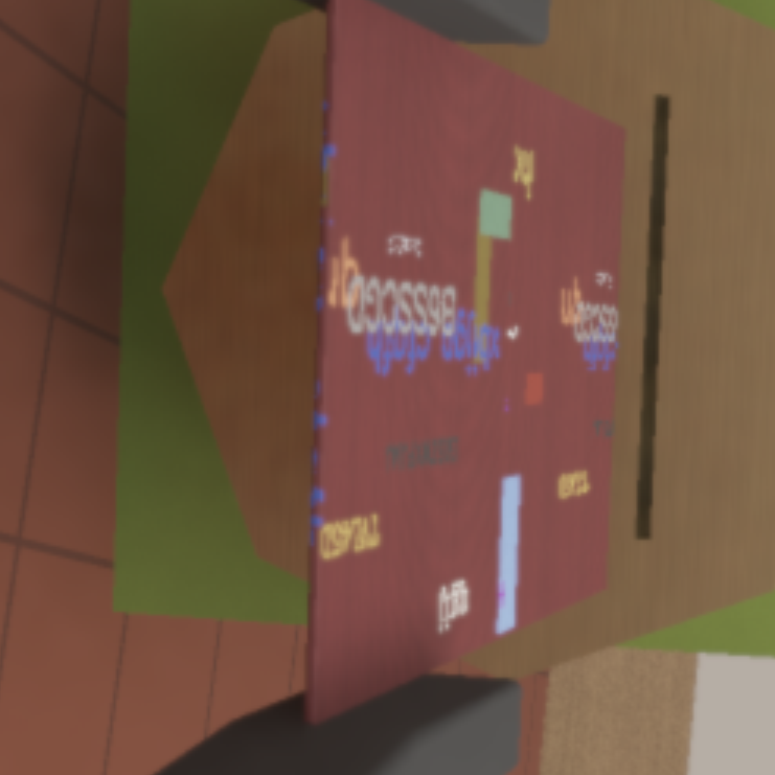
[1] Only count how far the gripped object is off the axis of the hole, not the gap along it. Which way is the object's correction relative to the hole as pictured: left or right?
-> Right
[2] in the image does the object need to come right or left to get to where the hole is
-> right
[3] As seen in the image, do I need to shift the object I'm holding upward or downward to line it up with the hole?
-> upward
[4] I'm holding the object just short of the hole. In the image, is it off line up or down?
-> down
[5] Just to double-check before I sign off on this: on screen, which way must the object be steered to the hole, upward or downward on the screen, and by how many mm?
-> Upward, 5.3 mm
